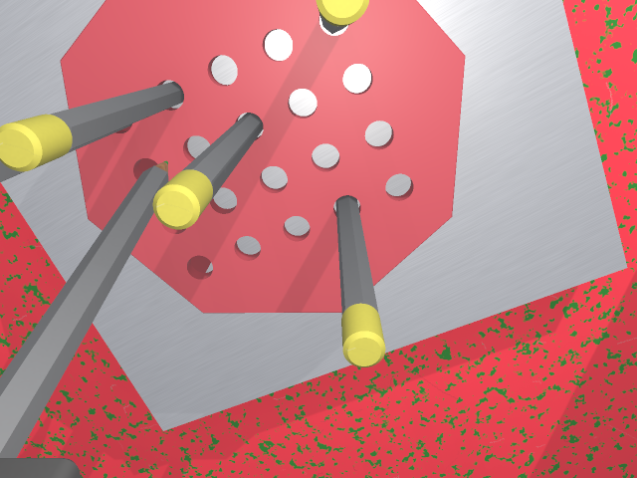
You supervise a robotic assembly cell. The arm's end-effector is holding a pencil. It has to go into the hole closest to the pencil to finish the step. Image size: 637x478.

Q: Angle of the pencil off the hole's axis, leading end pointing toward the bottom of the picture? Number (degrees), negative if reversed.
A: -11

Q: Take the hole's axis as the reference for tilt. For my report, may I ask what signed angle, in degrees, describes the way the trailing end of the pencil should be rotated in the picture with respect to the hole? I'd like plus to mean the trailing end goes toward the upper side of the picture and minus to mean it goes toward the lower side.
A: +11°

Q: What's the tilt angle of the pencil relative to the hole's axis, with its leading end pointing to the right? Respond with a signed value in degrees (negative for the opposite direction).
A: -1

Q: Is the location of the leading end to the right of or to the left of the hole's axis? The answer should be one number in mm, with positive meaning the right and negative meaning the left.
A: -6.4
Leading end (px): (166, 161)
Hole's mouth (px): (197, 150)
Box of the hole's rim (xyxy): [183, 135, 211, 163]
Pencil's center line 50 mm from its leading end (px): (119, 237)
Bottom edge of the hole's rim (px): (198, 163)
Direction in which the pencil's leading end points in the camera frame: [0.00, -0.52, 0.86]
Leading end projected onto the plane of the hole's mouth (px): (180, 151)
